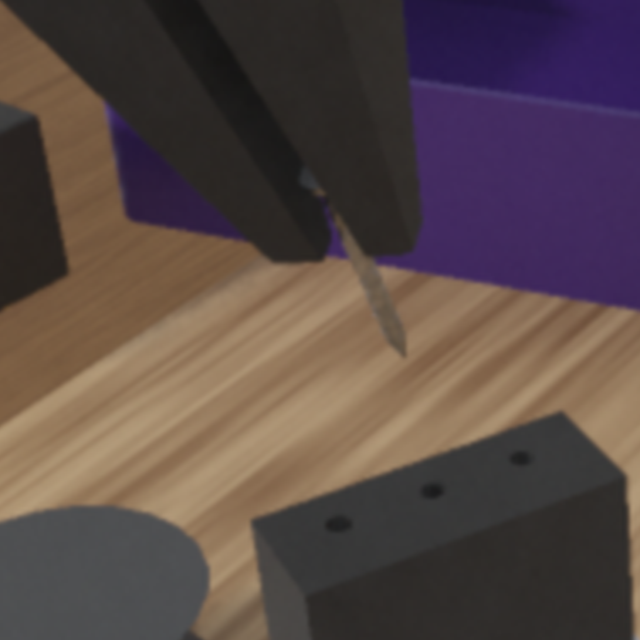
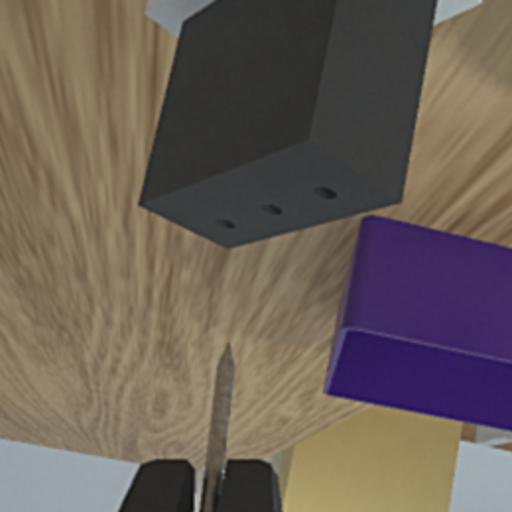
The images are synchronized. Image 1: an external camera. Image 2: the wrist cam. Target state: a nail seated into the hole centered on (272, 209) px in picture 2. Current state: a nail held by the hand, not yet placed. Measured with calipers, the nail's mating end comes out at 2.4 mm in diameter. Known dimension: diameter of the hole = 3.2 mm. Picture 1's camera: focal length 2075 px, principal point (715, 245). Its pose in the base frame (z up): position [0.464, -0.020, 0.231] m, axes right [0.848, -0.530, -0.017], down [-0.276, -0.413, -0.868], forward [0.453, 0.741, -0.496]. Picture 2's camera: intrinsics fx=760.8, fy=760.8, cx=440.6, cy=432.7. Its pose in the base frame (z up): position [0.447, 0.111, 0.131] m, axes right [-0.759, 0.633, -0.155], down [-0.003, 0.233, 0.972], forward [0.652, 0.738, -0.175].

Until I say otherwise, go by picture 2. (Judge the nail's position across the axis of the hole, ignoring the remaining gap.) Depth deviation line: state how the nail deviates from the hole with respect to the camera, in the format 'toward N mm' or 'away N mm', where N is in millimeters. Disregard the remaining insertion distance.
toward 5.2 mm
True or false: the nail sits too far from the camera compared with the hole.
False
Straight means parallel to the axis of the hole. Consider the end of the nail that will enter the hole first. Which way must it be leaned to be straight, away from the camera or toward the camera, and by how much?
Toward the camera, 16°
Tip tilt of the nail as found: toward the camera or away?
As found, the tip is tilted 16° away from the camera.
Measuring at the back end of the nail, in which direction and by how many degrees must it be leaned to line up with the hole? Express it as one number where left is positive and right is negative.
+5°
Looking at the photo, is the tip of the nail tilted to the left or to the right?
To the left.
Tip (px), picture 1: (405, 357)
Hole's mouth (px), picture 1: (432, 490)
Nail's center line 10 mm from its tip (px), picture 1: (377, 294)
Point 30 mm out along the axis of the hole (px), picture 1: (410, 277)
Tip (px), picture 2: (228, 343)
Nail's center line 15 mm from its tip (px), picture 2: (217, 444)
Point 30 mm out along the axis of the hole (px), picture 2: (231, 403)
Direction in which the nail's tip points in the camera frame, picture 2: [-0.01, -0.92, 0.40]
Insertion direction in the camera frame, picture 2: [0.15, -0.97, 0.17]
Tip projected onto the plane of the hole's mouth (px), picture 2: (261, 190)
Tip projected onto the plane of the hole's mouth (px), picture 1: (422, 518)
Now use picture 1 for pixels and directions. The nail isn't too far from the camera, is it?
No, it isn't.
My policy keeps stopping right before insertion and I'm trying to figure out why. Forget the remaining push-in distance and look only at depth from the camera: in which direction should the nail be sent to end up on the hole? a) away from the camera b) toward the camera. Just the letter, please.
a
